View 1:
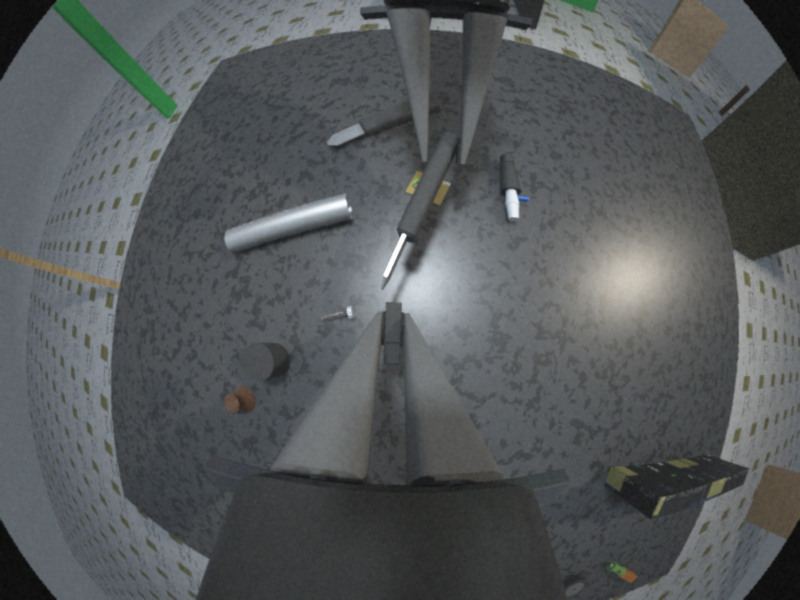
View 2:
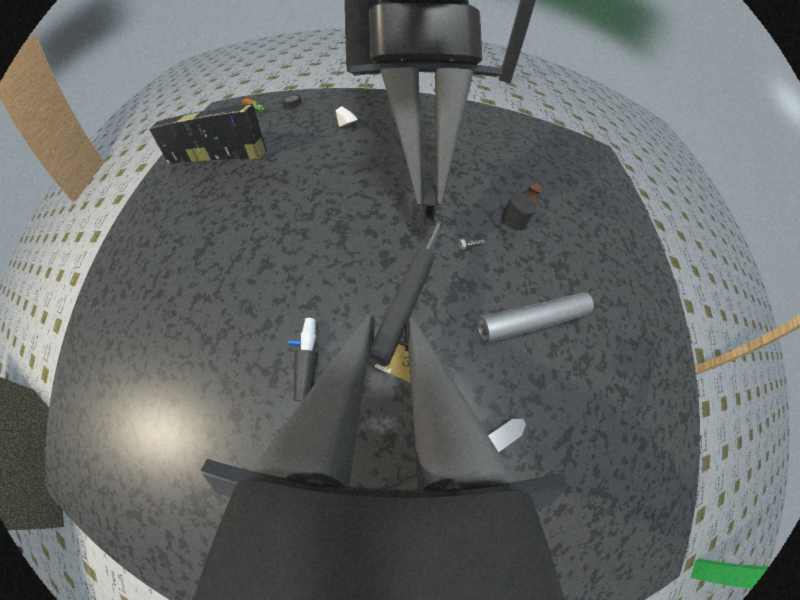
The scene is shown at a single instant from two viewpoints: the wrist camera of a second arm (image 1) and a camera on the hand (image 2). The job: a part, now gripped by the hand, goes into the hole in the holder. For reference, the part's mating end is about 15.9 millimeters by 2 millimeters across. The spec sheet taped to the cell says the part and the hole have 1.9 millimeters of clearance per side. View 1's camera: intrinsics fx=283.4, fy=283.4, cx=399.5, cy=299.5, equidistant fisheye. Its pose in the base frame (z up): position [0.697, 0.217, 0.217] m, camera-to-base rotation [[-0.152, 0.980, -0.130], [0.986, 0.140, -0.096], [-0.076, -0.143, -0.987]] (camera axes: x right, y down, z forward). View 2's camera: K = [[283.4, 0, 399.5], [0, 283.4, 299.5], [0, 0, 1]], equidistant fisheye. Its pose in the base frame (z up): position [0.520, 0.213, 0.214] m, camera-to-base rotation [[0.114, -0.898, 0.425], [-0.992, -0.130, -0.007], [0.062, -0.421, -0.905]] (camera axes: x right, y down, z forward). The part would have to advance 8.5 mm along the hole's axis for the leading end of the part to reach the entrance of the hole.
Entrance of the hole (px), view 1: [393, 303]
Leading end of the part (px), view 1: [381, 289]
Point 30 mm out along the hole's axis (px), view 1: [396, 255]
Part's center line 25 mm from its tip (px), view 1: [398, 253]
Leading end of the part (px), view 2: [440, 224]
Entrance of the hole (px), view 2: [429, 214]
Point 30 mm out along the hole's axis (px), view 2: [432, 243]
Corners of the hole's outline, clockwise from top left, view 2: [426, 205], [433, 205], [432, 223], [425, 223]
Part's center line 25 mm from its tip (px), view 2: [430, 245]
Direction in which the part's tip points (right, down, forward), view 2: [0.37, -0.79, 0.48]
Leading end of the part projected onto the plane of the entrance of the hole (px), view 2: [439, 216]
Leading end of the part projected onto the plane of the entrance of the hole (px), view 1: [381, 303]
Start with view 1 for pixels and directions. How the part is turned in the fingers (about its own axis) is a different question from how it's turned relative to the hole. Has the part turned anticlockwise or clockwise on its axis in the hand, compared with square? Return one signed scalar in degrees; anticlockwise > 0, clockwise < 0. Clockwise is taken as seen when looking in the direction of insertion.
0
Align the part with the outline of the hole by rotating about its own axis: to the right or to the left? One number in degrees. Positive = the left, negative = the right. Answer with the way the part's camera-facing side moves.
-5
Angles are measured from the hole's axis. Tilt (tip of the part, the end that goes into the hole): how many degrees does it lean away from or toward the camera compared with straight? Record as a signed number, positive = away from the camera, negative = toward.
4°
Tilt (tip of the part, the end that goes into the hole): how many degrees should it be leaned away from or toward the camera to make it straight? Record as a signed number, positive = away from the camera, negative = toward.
-4°
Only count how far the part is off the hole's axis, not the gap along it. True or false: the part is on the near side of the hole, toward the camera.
False
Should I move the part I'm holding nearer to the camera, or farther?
I should move it nearer.
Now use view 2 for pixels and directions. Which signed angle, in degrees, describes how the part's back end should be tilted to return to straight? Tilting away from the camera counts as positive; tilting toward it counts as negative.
+7°
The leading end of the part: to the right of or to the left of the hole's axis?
Right
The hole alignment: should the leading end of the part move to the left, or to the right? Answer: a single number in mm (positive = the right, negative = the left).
-7.6
